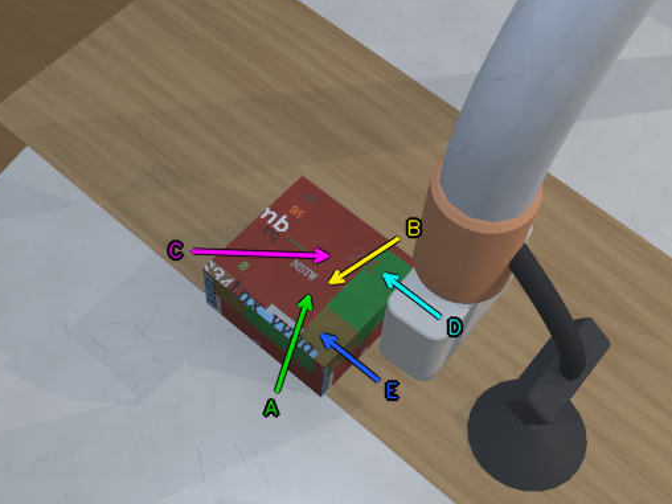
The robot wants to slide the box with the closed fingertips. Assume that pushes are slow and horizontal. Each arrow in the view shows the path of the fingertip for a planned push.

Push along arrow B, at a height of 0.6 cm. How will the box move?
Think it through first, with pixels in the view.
The push goes from (397, 238) to (331, 282).
In the view, it goes mostly left.
The center of mass is at (311, 284). Projected to the push's height, it's at (310, 297).
The push's line passes through the center of mass.
Pushing left, through the center of mass, slides it with almost no turn.
Answer: It slides along with almost no turn.
